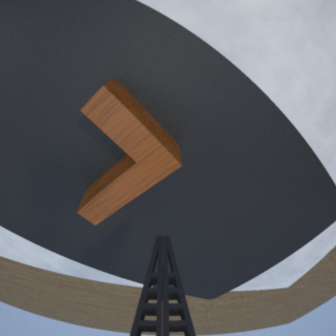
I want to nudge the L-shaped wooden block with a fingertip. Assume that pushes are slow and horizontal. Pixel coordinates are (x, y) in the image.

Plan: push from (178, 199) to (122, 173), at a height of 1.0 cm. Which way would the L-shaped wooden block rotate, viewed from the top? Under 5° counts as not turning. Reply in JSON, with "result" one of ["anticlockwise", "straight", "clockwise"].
{"result": "clockwise"}
